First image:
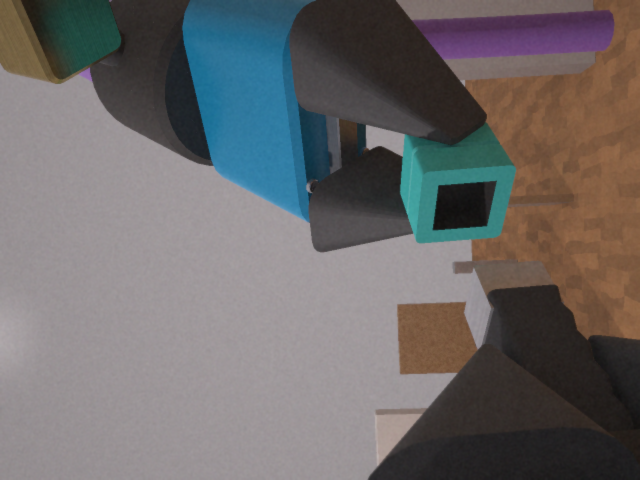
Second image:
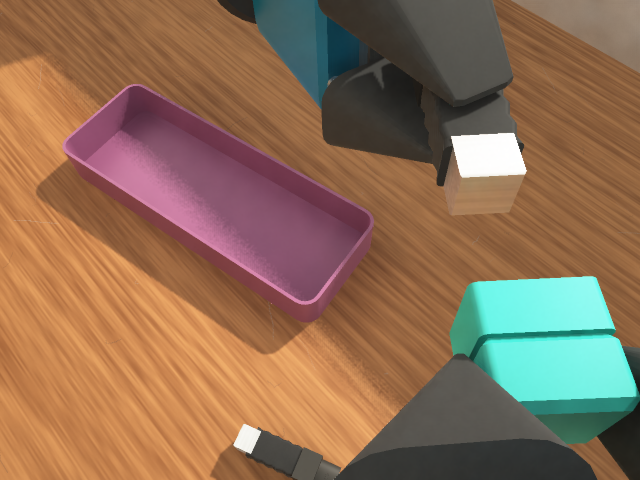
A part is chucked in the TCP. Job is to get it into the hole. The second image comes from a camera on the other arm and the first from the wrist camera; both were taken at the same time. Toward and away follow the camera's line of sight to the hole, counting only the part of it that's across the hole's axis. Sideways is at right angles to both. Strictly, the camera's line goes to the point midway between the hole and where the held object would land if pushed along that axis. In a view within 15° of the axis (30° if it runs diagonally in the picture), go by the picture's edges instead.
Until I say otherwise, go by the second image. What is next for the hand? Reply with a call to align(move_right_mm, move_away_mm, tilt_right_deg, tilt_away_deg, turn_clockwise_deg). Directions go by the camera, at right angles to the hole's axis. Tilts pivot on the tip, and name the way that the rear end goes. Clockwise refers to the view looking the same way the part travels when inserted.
align(0.0, 0.0, 0, 0, 0)
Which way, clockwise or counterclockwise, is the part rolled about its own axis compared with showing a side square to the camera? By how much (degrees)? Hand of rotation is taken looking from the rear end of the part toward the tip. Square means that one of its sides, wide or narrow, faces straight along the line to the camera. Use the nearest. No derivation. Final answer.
21° counterclockwise
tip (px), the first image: [500, 285]
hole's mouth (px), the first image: [463, 206]
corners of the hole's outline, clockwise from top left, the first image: [438, 185], [497, 180], [487, 226], [432, 230]
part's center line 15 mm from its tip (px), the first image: [524, 339]
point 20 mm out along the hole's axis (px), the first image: [487, 257]
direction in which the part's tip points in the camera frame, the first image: [-0.06, -0.66, 0.75]
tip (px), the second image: [486, 195]
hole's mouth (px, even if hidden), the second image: [516, 308]
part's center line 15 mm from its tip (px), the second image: [473, 148]
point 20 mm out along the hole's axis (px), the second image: [495, 228]
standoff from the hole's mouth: 29 mm
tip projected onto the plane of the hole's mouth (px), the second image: [516, 308]
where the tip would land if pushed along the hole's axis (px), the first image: [463, 206]
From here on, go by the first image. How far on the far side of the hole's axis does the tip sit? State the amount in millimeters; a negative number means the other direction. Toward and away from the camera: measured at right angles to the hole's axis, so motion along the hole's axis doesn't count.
0
